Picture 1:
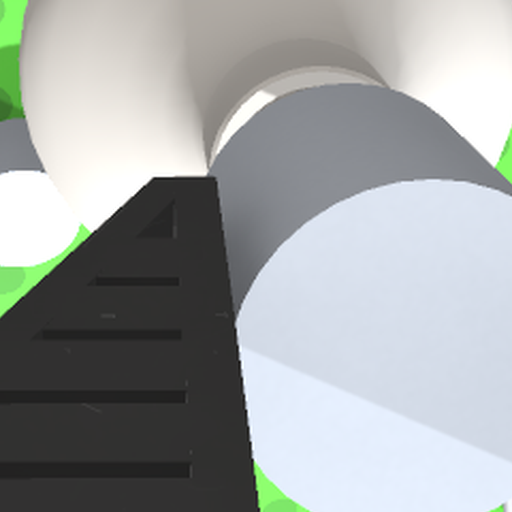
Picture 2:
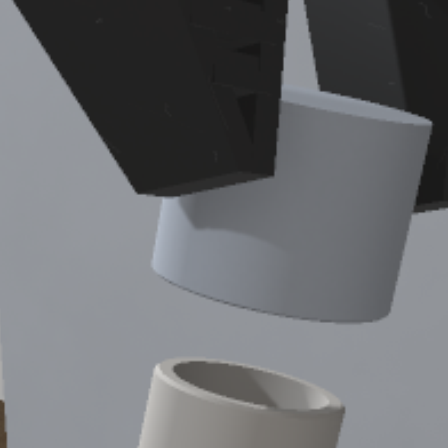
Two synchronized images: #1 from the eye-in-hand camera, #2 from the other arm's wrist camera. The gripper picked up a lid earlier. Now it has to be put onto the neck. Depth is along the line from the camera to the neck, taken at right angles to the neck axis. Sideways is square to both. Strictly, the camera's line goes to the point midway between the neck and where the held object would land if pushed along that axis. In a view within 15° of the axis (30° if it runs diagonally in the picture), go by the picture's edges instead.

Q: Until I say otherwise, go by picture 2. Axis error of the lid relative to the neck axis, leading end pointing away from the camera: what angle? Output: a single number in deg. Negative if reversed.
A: 3
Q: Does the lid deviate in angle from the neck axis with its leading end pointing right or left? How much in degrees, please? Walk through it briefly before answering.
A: Leading end at (271, 288)
20 mm back along its center line: (305, 113)
If it were straight, that would be at (309, 114)
The difference has a component of 4.0 px left
At about 8.98 px/mm, that's 4.0 / 8.98 = 0.4 mm
Its back end leans asin(0.4 / 20) = 1° that way, so its leading end points right
So: Right, 1°
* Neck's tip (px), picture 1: (317, 171)
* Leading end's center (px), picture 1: (340, 224)
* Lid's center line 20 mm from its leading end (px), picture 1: (409, 346)
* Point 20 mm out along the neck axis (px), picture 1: (361, 268)
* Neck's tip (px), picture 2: (251, 384)
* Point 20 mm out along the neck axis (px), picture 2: (288, 217)
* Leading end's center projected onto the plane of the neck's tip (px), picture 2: (250, 384)
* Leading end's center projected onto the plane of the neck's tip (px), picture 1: (317, 172)
